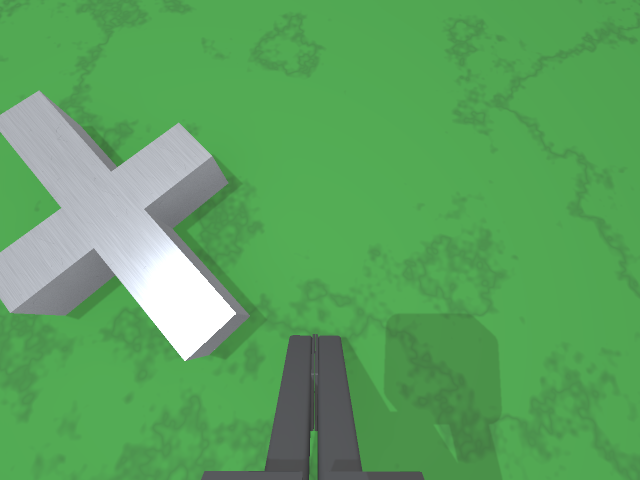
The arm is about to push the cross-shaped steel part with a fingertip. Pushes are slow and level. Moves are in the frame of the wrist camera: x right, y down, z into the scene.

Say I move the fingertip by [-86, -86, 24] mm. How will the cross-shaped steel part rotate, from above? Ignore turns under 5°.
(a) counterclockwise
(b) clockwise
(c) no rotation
a
